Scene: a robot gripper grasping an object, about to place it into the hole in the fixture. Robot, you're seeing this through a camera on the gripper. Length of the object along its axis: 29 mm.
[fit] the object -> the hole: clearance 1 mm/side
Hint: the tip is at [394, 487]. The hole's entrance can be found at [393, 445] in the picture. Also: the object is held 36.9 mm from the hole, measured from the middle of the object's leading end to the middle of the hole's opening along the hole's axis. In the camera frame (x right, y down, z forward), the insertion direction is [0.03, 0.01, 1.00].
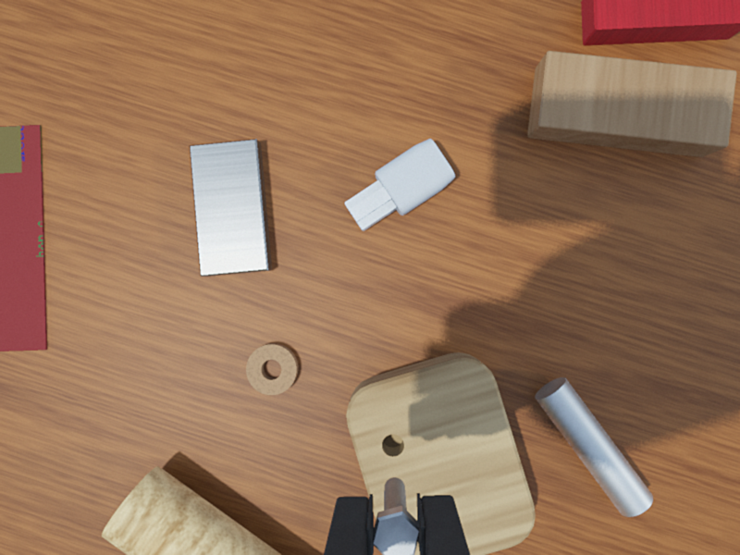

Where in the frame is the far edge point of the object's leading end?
[395, 497]
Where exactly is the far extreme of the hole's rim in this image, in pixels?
[393, 456]
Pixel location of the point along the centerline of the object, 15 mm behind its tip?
[395, 510]
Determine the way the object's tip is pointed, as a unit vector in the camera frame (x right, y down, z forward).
[0.03, 0.00, 1.00]
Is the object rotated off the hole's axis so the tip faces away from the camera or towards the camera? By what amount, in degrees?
1° towards
